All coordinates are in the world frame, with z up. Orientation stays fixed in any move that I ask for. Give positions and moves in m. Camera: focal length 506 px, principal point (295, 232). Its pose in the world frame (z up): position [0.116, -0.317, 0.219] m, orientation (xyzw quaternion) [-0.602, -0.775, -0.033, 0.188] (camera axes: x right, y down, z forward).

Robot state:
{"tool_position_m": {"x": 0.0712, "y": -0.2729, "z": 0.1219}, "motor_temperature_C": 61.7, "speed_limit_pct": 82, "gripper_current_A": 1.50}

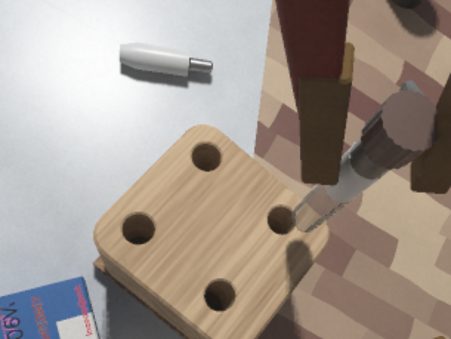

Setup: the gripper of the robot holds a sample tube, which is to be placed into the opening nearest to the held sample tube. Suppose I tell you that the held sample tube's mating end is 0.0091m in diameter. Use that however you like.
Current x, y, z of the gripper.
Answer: {"x": 0.0712, "y": -0.2729, "z": 0.1219}
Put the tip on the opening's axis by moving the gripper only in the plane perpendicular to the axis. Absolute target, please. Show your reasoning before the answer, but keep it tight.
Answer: Now at {"x": 0.0712, "y": -0.2729, "z": 0.1219}
Move by {"x": -0.0016, "y": -0.0044, "z": -0.0003}
x: 0.0712 - 0.0016 = 0.0696
y: -0.2729 - 0.0044 = -0.2773
z: 0.1219 - 0.0003 = 0.1216
=> {"x": 0.0696, "y": -0.2773, "z": 0.1216}
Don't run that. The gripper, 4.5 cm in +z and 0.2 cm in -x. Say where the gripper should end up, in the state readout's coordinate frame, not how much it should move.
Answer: {"x": 0.0692, "y": -0.2729, "z": 0.1669}
